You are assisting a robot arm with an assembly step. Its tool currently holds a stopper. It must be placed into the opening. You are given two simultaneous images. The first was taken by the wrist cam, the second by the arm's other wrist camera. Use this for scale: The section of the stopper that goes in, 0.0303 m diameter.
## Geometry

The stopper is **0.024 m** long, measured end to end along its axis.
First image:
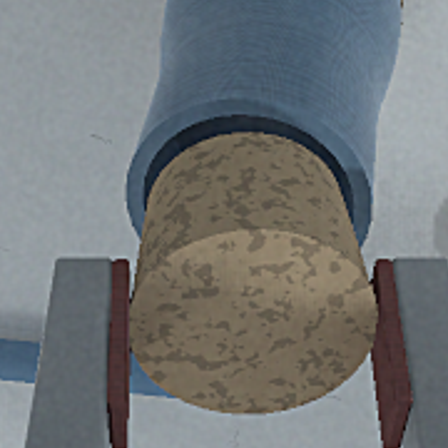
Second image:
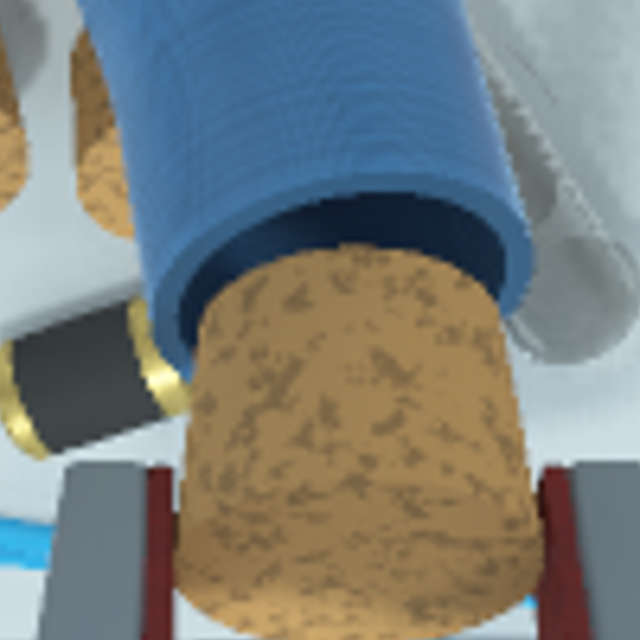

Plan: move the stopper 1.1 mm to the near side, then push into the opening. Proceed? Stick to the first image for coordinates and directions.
No. That move goes the wrong way. Tilt the stopper's tail end 9° left, pivoting on its leading end. Move the stopper 1.1 mm to the far side. Then guide it straight in.
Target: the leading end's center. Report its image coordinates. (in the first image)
(244, 215)
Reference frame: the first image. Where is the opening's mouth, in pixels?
(247, 206)
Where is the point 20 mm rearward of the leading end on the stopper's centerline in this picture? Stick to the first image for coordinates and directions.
(251, 307)
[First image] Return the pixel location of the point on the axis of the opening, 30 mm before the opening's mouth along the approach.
(220, 344)
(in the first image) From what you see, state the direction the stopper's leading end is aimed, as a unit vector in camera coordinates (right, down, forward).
[0.00, -0.66, 0.75]
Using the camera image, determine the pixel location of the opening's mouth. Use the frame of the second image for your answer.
(342, 299)
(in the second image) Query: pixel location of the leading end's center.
(349, 340)
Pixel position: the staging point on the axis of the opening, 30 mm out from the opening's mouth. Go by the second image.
(407, 585)
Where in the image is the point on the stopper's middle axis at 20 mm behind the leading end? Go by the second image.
(356, 530)
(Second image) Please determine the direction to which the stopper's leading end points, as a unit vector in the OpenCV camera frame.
[0.00, -0.88, 0.48]
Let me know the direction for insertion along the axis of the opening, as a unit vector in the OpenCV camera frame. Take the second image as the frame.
[-0.16, -0.87, 0.47]
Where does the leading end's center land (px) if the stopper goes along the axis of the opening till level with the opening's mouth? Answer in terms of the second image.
(342, 306)
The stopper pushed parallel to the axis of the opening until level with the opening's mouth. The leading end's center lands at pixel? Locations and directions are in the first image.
(247, 199)
